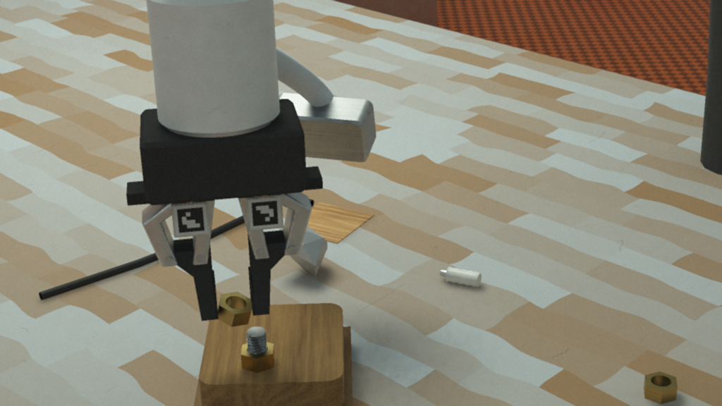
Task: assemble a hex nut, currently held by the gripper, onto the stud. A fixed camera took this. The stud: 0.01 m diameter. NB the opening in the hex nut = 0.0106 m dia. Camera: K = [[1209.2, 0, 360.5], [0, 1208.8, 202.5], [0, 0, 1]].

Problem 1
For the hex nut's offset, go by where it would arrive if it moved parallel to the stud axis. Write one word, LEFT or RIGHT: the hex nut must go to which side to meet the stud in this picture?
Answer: RIGHT
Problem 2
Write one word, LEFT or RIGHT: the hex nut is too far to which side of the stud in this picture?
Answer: LEFT
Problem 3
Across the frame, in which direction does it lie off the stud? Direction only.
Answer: left
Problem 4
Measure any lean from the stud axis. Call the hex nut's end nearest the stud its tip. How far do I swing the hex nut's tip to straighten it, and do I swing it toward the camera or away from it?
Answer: 9°, toward the camera
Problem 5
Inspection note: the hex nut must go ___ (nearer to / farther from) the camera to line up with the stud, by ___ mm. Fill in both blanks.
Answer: Nearer to, 1.5 mm
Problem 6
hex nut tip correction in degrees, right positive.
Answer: 14
